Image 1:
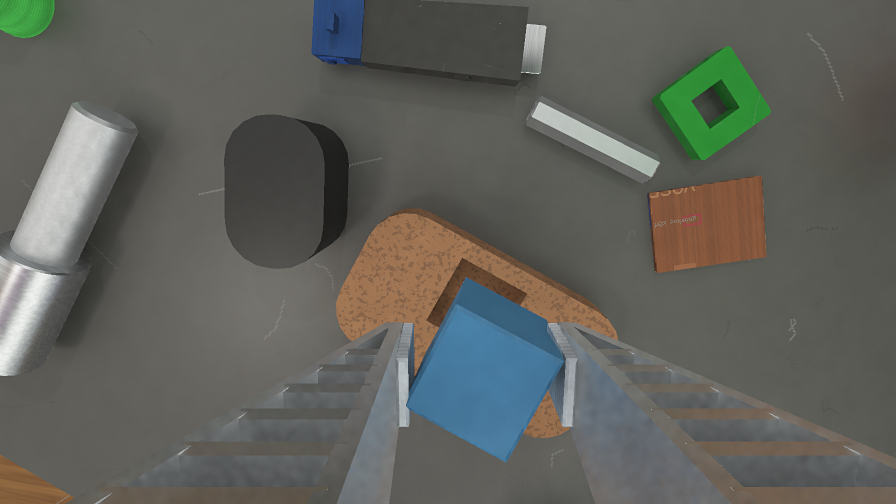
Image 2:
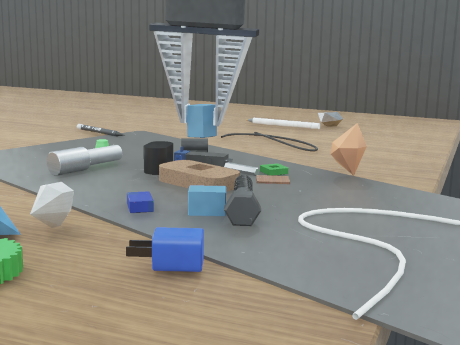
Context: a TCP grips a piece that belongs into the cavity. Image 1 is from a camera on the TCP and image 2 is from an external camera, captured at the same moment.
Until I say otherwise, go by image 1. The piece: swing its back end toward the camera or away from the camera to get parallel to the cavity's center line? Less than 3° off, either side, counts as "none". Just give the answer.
Away
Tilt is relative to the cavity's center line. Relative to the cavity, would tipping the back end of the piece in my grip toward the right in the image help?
Yes
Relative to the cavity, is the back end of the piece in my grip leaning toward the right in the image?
No
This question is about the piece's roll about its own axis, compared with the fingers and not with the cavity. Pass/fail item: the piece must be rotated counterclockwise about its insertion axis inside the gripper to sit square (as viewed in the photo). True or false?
True
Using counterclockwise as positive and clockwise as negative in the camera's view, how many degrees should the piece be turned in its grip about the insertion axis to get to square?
+27.5°
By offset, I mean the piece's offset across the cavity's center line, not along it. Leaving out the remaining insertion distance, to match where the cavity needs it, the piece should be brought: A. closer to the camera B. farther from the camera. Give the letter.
B
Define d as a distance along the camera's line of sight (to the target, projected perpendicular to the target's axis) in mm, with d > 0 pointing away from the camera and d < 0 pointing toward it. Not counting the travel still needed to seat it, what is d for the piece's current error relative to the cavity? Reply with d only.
-1.9
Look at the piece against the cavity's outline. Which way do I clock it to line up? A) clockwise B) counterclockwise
A
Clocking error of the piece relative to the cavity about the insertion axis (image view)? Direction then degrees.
CCW 1.8 deg
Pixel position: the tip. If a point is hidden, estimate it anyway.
(484, 336)
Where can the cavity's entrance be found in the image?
(476, 307)
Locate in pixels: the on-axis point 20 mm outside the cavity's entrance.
(478, 331)
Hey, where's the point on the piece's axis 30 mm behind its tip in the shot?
(481, 384)
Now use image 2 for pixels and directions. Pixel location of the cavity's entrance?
(200, 167)
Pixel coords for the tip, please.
(202, 136)
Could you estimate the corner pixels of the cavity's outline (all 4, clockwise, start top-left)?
(184, 167), (199, 163), (215, 167), (200, 170)
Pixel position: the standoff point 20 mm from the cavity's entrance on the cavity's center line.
(200, 146)
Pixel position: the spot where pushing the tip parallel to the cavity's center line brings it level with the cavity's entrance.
(201, 166)
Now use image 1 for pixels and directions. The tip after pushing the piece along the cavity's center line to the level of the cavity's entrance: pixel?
(480, 300)
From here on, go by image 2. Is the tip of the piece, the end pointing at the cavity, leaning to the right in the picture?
Yes
